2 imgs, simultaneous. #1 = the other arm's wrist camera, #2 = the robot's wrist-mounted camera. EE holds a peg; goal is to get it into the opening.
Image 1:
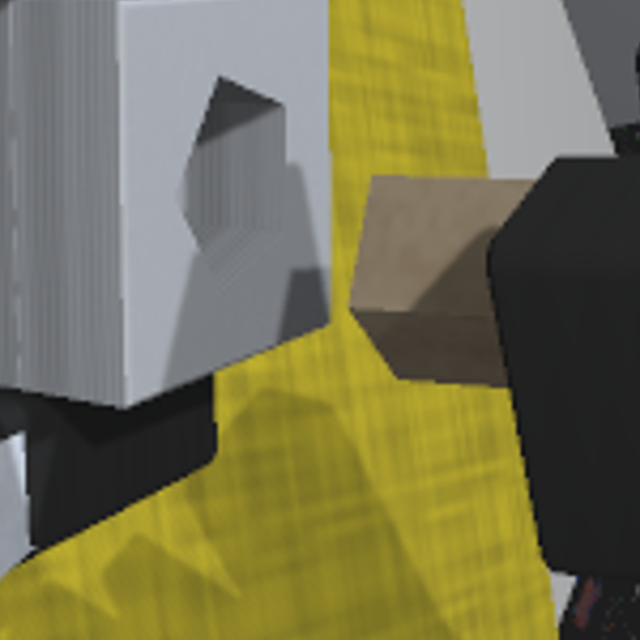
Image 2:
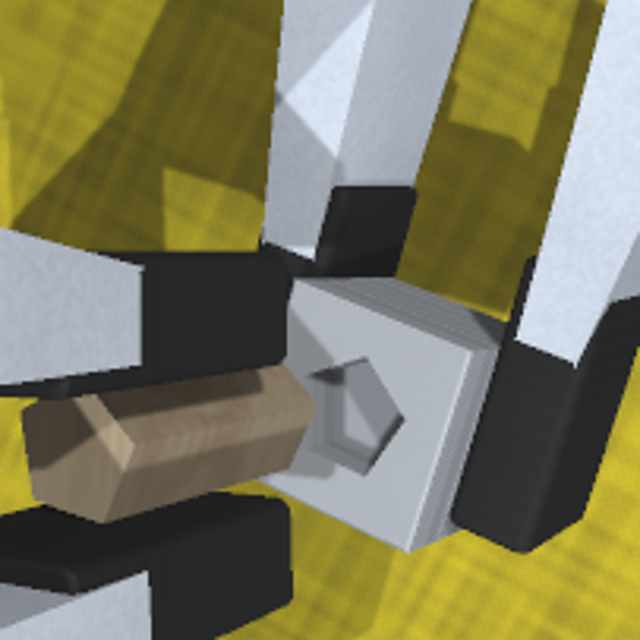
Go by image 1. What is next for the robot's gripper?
Swing the peg's rear end 2° down in the image, pivoting on its tip. Twist it 10° clockwise, as seen from its rear end. Move the peg 4 mm up in the image and 1 mm toward the camera. Then push it straight in.
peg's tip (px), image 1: [399, 267]
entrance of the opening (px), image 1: [238, 181]
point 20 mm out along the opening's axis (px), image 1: [549, 205]
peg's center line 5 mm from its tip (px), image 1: [479, 271]
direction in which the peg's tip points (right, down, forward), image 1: [-0.90, 0.04, 0.43]
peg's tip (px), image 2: [263, 411]
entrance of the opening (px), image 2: [348, 415]
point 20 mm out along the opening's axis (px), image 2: [246, 436]
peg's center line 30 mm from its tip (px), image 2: [81, 449]
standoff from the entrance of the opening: 11 mm
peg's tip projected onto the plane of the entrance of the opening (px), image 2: [316, 401]
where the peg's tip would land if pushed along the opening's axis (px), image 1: [240, 250]

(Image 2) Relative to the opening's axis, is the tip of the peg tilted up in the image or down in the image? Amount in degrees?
up, 1°

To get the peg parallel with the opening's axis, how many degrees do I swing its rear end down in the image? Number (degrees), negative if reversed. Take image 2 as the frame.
-1

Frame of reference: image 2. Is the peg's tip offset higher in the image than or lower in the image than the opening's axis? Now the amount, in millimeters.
higher, 2 mm
